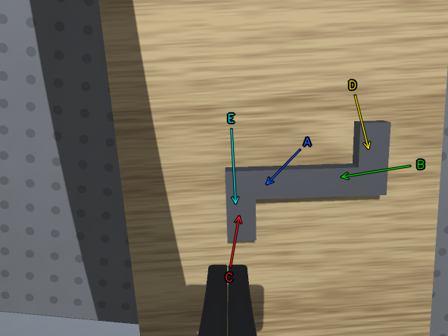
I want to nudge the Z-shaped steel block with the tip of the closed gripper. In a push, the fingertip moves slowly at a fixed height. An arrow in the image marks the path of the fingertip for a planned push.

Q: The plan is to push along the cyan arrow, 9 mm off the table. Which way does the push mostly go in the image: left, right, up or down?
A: down

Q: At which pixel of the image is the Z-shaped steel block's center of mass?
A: (304, 181)

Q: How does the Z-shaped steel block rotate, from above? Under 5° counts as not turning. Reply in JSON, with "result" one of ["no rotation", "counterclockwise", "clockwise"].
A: {"result": "counterclockwise"}
